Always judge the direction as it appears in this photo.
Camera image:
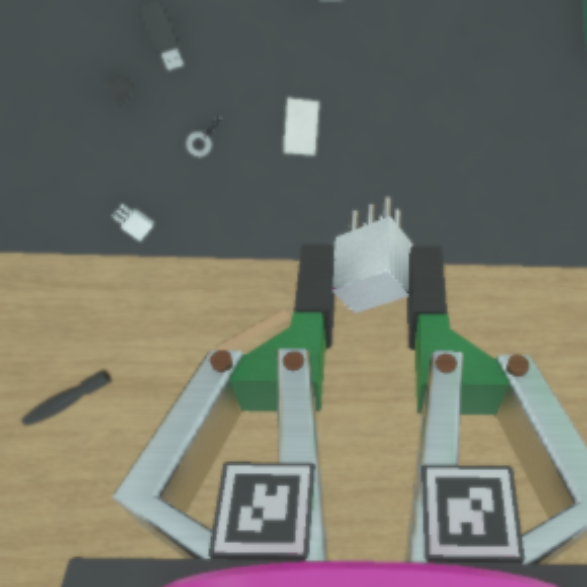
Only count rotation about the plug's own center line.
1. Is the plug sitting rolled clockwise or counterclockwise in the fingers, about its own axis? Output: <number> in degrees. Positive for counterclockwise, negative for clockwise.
32
